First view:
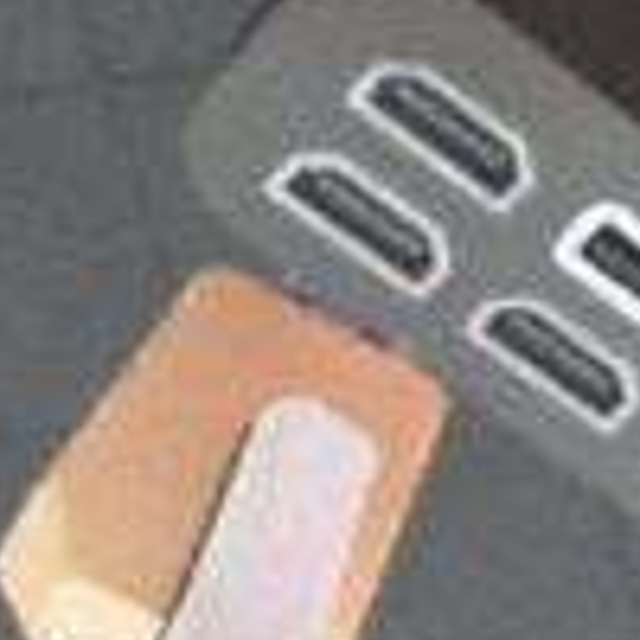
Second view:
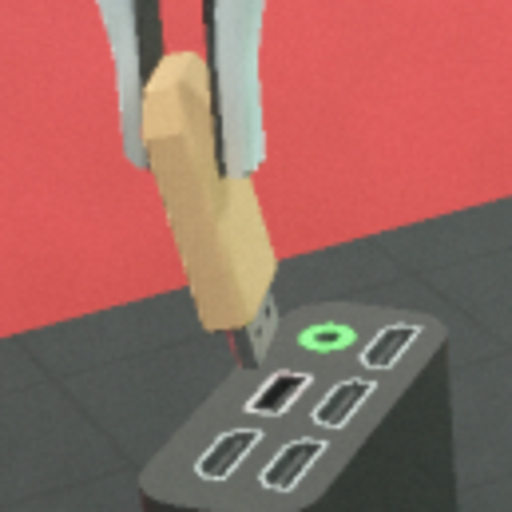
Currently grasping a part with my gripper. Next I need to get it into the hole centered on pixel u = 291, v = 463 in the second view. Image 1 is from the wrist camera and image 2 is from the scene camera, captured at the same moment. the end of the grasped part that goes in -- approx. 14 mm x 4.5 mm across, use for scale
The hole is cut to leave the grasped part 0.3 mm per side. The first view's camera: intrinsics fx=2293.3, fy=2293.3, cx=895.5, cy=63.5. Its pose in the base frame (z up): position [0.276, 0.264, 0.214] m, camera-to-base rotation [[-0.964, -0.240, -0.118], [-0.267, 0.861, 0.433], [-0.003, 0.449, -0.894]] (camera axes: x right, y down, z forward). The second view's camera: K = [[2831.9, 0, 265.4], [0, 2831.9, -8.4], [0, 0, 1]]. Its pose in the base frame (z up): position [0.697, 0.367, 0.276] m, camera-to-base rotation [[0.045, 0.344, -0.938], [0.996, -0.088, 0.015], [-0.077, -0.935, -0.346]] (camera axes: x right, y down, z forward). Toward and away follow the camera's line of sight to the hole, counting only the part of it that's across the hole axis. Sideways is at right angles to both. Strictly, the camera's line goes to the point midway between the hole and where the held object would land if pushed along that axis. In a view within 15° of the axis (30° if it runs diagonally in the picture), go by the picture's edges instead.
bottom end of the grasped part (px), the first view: (333, 320)
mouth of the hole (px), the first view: (366, 219)
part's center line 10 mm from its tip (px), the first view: (304, 372)
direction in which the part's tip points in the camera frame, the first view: [-0.03, -0.27, 0.96]
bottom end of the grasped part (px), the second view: (256, 346)
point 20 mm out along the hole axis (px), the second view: (281, 353)
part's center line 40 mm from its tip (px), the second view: (187, 127)
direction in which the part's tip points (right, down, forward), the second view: [0.27, 0.89, 0.37]
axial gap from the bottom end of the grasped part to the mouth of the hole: 21.0 mm
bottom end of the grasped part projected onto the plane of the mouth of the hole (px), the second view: (266, 462)
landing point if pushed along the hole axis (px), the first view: (388, 184)
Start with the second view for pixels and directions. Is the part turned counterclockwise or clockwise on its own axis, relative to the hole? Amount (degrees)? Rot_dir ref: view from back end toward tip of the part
counterclockwise, 10.1 degrees
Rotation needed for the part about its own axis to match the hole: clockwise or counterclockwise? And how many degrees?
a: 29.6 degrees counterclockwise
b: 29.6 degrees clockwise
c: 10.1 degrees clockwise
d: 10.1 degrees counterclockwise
c
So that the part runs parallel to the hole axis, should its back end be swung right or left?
right
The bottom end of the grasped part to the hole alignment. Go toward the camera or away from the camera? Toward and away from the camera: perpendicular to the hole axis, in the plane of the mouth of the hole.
toward
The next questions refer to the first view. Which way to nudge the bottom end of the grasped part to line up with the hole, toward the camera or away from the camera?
away
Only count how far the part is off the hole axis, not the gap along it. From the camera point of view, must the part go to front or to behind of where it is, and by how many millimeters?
To behind, 4.0 mm
